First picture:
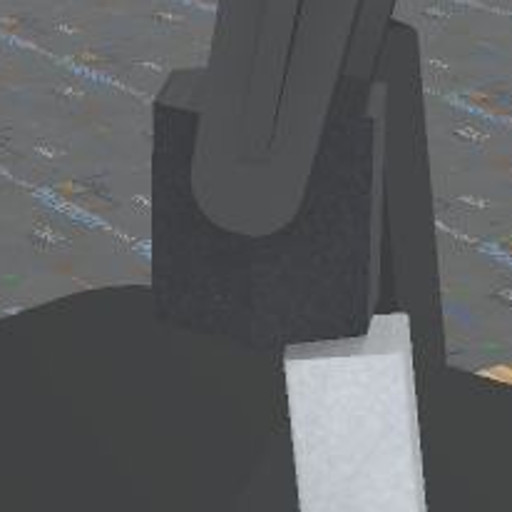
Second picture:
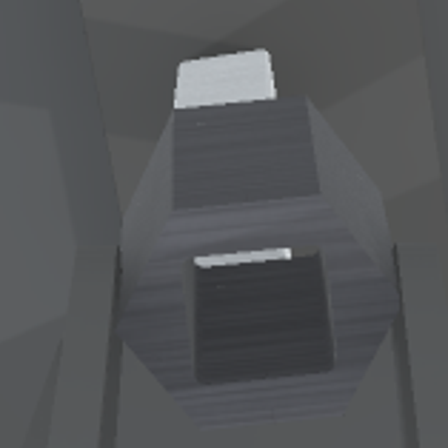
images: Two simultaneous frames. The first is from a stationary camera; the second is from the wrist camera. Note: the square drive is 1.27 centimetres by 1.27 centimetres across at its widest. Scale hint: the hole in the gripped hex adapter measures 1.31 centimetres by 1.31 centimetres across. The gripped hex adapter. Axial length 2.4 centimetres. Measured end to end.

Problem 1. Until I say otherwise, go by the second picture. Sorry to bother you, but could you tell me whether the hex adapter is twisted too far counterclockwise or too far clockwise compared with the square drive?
Clockwise
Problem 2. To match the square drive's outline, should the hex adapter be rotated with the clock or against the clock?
against
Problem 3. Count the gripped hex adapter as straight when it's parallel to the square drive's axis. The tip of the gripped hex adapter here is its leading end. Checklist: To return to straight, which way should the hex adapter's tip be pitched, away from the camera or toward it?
The tip should be pitched 7° away from the camera.
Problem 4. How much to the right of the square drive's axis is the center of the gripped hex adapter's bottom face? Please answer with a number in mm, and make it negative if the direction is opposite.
2.5
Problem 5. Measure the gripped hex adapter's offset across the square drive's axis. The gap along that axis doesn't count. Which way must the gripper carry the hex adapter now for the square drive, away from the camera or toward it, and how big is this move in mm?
Away from the camera, 9.1 mm.
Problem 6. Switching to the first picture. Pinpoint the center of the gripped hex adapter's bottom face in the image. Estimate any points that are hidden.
[266, 309]
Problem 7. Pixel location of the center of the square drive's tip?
[346, 336]
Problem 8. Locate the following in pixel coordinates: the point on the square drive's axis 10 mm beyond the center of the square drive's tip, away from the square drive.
[337, 246]
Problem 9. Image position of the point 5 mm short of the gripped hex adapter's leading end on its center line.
[267, 264]
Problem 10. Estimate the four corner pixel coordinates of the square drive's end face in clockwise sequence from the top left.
[291, 321], [408, 312], [404, 352], [283, 361]
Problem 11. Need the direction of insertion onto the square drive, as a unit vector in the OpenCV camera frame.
[0.06, 0.92, 0.39]
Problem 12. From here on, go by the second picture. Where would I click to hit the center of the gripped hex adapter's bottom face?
[251, 203]
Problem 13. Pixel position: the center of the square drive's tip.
[227, 279]
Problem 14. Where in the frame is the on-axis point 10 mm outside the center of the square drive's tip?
[226, 315]
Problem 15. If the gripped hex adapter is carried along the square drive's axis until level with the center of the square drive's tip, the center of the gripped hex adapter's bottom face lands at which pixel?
[251, 196]
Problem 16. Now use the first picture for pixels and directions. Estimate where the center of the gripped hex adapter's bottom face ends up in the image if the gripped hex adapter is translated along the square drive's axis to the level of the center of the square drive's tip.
[269, 329]
